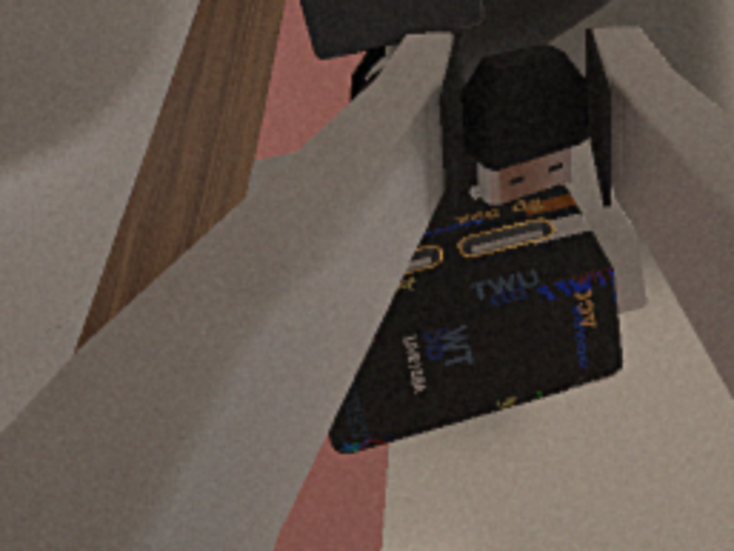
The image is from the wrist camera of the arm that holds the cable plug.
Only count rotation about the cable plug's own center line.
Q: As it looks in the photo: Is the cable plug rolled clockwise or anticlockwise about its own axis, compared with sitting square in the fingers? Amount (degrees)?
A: 31° anticlockwise

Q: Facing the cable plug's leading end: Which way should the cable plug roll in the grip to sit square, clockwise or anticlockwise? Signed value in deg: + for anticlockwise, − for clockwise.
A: +31

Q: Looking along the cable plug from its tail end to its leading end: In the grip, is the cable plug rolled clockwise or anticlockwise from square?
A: Anticlockwise
